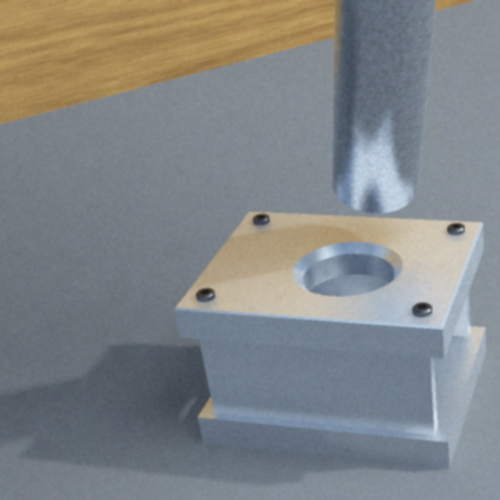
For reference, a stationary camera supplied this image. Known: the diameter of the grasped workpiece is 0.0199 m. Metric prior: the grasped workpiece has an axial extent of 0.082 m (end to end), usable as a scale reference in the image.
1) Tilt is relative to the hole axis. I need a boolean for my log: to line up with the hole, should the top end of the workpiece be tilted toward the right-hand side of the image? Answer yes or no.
no

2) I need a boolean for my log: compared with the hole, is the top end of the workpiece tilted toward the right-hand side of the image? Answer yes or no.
yes

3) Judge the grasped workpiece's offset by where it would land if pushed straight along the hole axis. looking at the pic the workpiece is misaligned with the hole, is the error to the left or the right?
to the right

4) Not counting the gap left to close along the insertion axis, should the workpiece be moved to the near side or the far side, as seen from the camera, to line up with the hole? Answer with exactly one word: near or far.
near

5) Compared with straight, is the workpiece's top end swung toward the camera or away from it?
The top end is swung toward the camera.

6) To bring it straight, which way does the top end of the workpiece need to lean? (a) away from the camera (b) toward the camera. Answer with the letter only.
a
